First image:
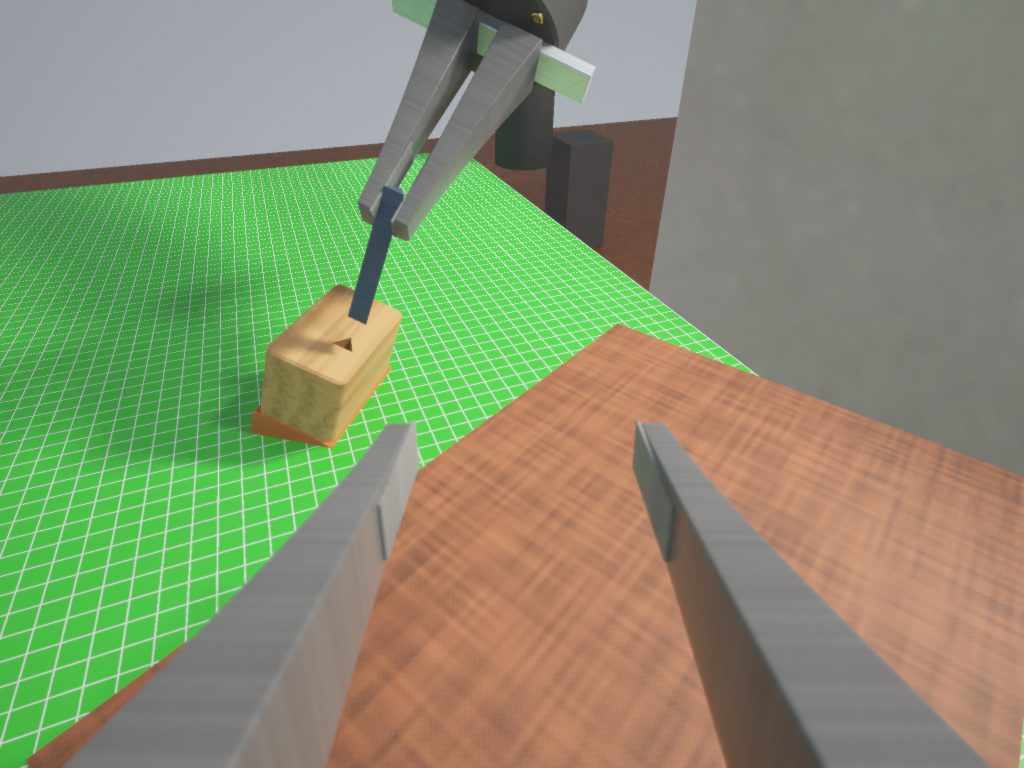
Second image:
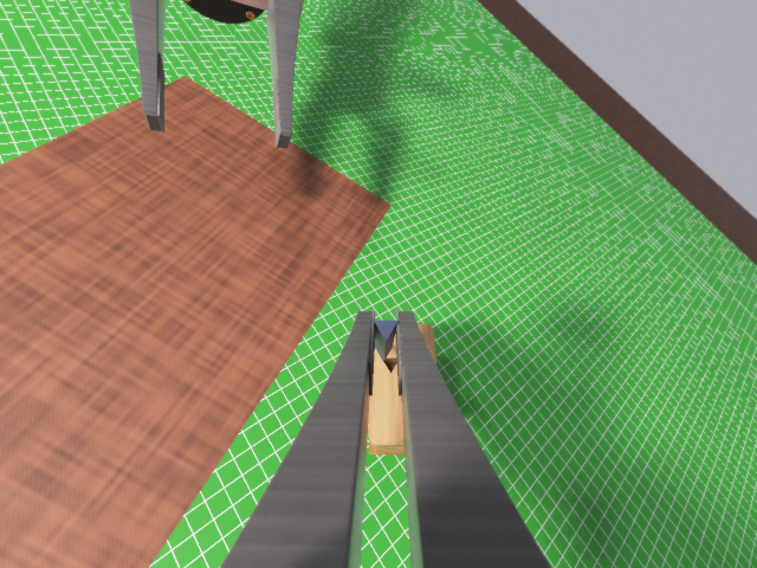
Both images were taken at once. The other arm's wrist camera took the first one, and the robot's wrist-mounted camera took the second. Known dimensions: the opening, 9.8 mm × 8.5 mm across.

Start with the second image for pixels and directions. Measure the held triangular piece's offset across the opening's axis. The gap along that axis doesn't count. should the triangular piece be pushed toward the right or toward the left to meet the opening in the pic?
toward the right
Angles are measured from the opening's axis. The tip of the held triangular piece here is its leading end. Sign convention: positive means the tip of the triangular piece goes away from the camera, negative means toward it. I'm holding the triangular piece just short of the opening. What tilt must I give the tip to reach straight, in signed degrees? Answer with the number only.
-11
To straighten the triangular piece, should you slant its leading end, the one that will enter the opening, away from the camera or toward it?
toward
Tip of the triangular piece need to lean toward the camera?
Yes
